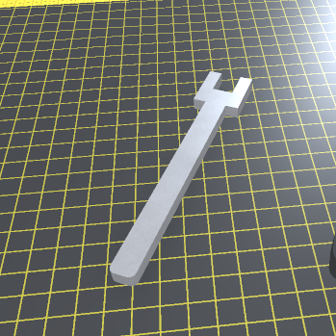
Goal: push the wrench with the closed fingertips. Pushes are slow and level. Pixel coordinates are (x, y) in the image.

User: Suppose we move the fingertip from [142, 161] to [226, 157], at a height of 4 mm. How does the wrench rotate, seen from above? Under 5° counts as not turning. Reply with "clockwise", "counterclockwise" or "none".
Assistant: counterclockwise
